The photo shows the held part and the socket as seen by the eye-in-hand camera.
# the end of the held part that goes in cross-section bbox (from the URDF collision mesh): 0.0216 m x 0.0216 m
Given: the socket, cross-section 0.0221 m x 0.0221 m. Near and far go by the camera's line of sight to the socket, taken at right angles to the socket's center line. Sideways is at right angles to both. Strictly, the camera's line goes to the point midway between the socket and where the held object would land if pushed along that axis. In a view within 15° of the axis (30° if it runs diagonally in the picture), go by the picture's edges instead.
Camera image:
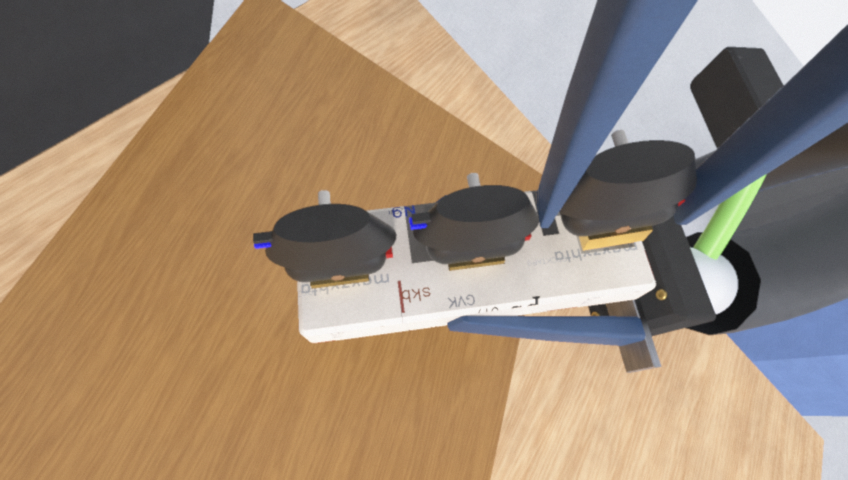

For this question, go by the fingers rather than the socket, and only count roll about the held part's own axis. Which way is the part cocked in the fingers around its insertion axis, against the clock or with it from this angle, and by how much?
Against the clock, 6.2°
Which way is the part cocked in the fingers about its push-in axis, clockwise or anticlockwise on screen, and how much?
anticlockwise, 6.2°
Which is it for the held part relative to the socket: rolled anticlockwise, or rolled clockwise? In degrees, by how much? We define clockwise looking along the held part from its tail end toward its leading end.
Clockwise, 0.2 deg
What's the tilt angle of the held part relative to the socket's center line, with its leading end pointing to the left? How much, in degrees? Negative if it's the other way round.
-4.4
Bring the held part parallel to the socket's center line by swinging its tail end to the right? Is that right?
Yes
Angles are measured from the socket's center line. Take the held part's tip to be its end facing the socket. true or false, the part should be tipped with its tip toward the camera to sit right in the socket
true
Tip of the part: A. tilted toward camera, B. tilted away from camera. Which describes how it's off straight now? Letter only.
B
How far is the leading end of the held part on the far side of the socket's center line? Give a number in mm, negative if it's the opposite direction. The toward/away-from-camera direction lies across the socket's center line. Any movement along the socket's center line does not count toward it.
-6.8
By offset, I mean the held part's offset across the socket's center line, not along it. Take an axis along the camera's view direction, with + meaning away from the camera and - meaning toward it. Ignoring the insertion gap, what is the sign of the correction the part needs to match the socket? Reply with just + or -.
+
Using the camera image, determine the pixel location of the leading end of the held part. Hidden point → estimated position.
(603, 219)
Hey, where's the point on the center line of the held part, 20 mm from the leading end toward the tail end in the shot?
(618, 195)
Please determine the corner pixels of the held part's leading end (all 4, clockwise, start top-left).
(568, 200), (623, 190), (640, 240), (583, 250)
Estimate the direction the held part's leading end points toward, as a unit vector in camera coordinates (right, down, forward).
[0.11, 0.36, 0.92]
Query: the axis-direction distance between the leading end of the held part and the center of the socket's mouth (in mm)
14.8 mm
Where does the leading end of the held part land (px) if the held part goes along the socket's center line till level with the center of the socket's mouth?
(589, 235)
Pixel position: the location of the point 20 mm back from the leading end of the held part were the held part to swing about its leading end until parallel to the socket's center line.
(626, 194)
